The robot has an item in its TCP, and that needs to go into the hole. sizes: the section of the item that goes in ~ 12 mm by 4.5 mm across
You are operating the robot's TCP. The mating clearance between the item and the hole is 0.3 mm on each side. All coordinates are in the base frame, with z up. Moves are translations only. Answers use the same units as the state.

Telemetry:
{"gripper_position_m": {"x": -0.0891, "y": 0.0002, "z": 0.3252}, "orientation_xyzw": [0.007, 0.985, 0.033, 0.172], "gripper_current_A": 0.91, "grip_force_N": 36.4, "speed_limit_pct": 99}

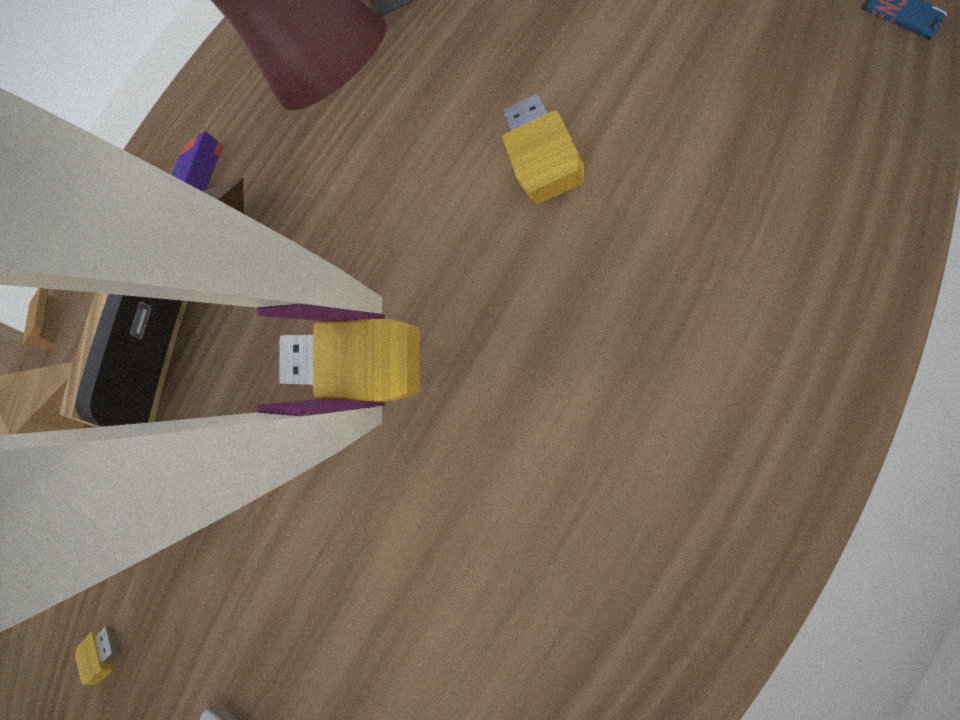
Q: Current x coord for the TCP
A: -0.0891 m
